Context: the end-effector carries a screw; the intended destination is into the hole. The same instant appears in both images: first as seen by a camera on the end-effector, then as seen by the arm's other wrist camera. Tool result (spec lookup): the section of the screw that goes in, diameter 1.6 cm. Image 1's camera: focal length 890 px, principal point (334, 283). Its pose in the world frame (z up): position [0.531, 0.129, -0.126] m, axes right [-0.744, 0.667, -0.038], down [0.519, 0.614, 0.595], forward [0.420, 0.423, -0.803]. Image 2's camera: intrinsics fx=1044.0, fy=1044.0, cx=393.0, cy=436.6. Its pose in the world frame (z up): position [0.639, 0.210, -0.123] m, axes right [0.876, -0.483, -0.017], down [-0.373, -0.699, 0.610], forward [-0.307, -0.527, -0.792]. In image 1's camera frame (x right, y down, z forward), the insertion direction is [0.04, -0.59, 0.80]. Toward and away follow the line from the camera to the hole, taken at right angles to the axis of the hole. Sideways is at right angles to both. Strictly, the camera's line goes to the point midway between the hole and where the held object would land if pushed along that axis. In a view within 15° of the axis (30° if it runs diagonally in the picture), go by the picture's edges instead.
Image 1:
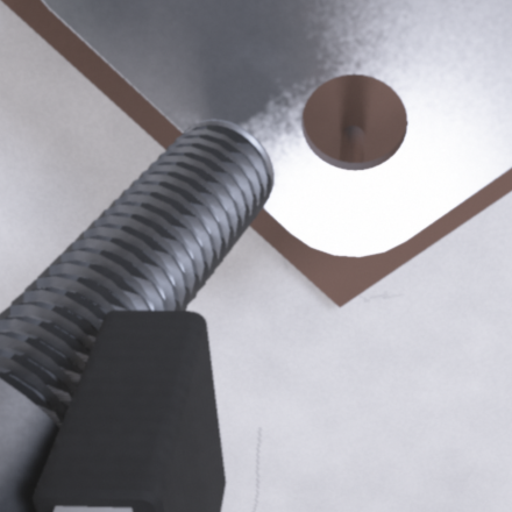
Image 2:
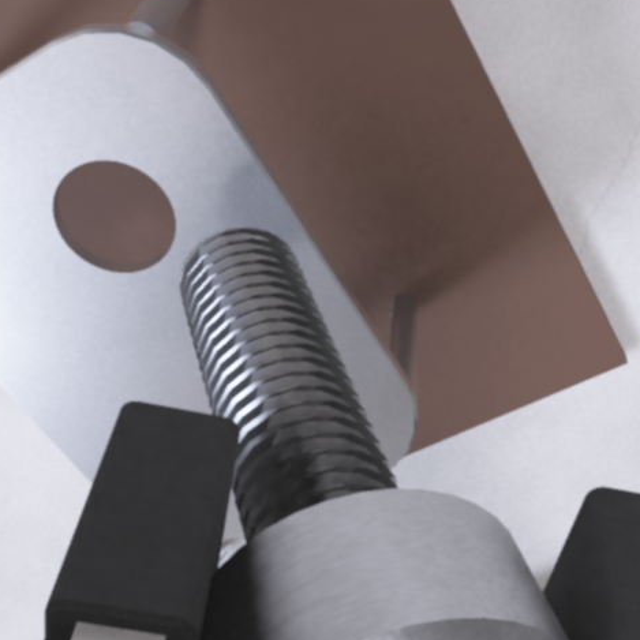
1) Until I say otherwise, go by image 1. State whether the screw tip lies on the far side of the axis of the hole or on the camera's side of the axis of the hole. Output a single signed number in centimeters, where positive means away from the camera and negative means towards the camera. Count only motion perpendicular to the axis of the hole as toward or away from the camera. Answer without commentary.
0.45
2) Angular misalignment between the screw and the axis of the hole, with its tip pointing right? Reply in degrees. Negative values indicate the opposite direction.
17
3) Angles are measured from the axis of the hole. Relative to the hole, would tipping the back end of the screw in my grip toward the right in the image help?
Yes
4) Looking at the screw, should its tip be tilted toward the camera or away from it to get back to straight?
away
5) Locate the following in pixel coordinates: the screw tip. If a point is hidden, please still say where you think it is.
(227, 165)
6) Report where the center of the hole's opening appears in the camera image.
(354, 124)
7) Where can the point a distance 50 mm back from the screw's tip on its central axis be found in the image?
(25, 395)
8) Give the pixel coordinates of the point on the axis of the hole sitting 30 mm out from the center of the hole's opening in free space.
(350, 229)
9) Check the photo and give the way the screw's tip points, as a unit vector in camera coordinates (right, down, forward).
[0.34, -0.58, 0.74]
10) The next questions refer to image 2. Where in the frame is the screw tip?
(239, 278)
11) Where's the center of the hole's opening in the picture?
(114, 218)
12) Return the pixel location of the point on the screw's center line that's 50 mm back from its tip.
(334, 548)
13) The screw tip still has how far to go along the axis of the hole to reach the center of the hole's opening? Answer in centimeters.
1.13 cm
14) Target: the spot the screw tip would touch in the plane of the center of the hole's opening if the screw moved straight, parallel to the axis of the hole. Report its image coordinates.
(250, 238)
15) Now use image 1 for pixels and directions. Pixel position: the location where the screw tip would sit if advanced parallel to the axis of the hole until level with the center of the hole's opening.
(237, 130)
